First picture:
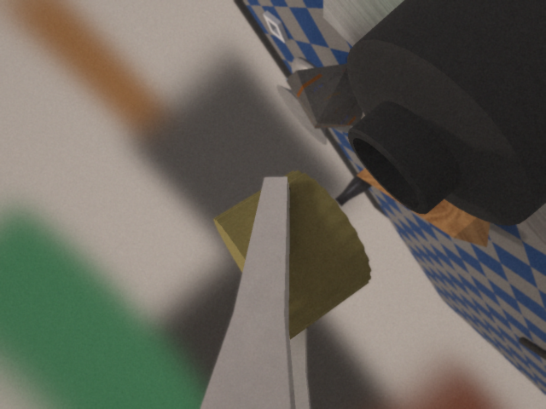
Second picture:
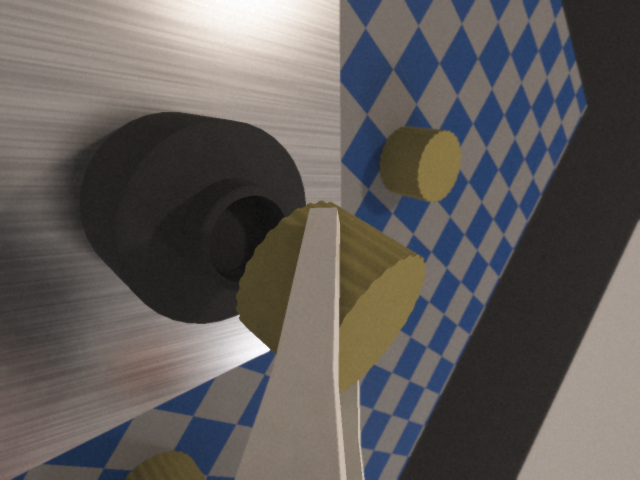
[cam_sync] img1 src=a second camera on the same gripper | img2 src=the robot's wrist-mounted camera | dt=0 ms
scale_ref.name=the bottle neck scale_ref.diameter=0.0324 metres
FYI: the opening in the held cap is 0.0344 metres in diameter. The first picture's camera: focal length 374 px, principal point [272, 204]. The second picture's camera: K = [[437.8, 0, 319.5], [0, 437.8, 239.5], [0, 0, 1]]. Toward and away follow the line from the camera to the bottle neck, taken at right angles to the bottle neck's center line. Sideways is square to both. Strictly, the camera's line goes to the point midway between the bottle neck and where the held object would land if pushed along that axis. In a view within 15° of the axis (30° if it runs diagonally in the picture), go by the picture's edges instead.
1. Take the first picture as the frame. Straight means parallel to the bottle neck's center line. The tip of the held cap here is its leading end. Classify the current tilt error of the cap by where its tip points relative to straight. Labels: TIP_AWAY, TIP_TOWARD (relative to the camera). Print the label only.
TIP_AWAY
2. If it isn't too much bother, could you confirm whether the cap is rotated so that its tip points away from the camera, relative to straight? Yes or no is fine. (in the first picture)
Yes
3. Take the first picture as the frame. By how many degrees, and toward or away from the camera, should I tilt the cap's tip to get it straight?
17 degrees, toward the camera.
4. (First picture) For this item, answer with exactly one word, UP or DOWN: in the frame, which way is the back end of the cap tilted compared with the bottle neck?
UP
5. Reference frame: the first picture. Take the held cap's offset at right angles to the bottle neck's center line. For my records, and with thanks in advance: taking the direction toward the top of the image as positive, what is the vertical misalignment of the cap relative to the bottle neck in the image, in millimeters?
-1.0 mm
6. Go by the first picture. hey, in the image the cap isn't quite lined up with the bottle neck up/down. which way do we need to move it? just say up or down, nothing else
up
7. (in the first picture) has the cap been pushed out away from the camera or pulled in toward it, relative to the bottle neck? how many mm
pulled in toward the camera, 0.7 mm
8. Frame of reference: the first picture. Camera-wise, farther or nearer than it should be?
Nearer
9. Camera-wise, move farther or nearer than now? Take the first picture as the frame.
Farther
